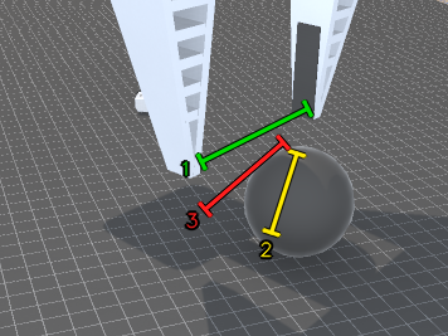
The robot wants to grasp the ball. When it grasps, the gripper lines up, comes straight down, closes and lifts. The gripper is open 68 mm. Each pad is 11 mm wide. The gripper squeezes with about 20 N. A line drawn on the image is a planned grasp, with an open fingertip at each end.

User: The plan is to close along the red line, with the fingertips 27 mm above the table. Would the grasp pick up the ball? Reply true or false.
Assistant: false
